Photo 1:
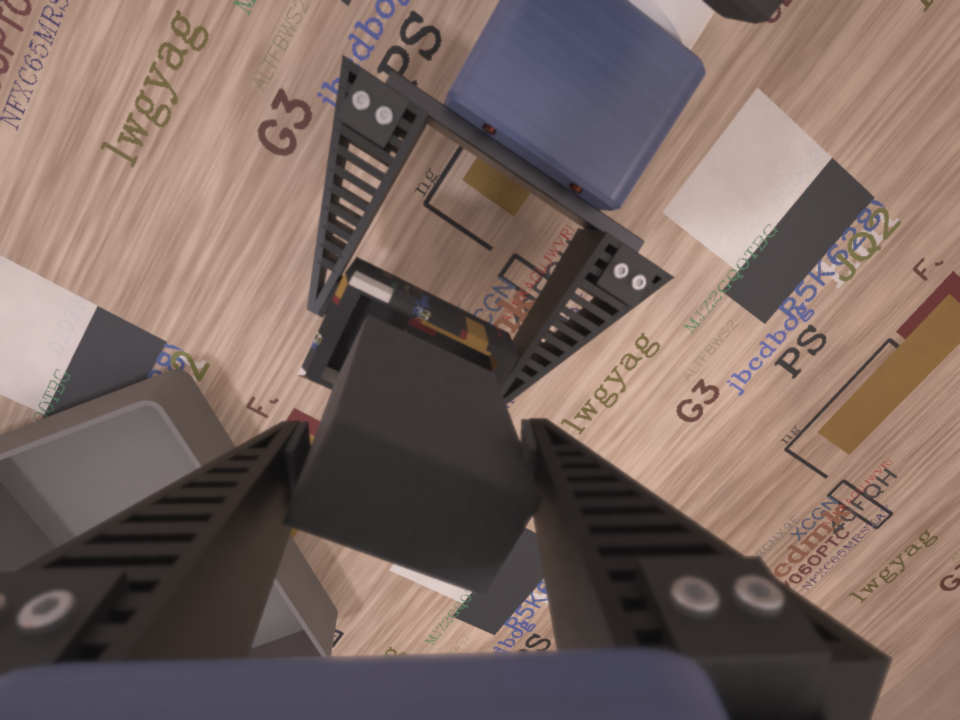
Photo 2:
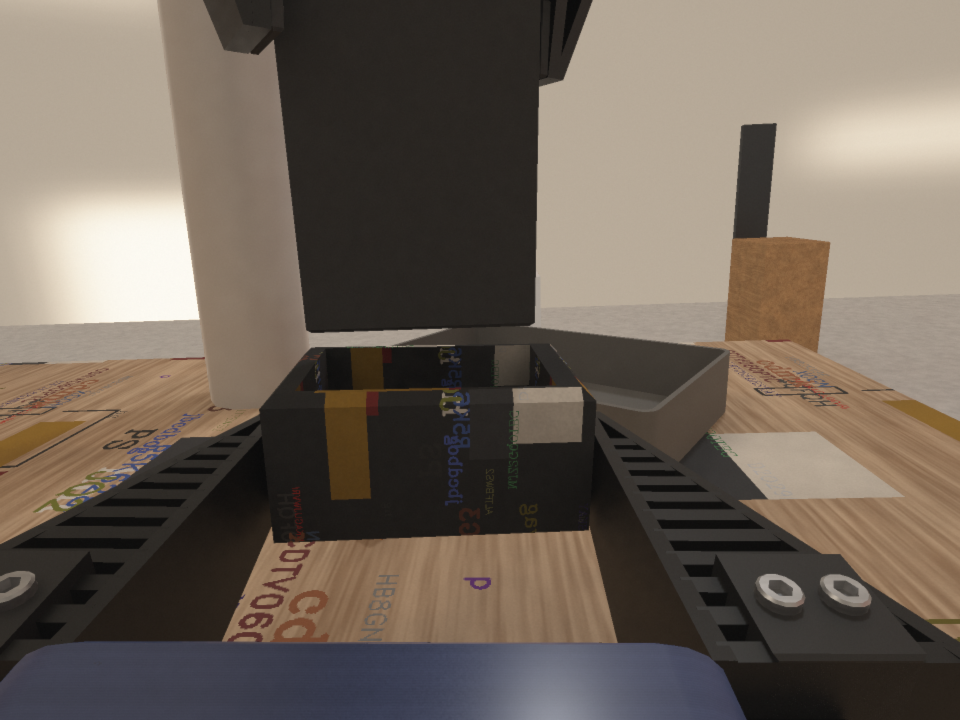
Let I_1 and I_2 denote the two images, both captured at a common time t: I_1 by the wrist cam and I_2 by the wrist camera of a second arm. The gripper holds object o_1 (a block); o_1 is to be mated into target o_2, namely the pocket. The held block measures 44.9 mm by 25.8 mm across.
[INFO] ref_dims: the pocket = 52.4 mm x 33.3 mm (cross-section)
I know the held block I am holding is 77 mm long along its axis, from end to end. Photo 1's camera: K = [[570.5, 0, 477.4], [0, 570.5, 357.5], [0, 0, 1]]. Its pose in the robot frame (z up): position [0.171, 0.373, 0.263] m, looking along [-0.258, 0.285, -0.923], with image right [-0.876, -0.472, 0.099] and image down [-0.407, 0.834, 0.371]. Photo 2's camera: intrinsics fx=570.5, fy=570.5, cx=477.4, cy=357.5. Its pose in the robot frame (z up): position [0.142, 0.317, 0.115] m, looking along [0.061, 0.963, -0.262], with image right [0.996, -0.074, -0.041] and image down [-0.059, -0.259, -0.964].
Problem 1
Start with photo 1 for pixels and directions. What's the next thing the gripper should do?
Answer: It's lined up and straight, so guide it straight in.
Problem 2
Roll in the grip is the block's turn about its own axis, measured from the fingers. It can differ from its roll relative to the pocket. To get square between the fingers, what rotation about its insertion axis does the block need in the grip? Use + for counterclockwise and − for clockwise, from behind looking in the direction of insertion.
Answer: 27°
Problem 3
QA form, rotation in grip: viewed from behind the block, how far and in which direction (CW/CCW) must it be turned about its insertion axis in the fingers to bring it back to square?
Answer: 27° CCW
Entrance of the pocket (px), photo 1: (410, 369)
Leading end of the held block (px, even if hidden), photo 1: (414, 377)
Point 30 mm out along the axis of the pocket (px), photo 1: (406, 406)
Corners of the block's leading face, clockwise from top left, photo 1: (369, 316), (490, 373), (457, 433), (337, 382)
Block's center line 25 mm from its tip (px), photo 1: (414, 408)
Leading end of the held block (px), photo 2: (423, 314)
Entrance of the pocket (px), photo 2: (428, 364)
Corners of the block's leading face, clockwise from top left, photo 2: (331, 305), (513, 300), (530, 325), (311, 333)
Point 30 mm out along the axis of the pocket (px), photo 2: (425, 230)
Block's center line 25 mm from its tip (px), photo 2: (417, 196)
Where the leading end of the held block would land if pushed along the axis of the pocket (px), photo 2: (424, 368)
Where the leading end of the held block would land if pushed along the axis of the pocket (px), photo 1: (416, 364)
